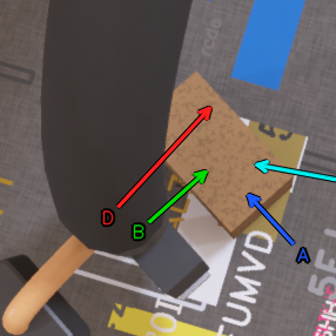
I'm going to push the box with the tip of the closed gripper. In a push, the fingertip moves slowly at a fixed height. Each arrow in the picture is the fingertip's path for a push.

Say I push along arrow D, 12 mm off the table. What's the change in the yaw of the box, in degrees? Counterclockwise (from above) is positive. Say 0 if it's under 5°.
-44
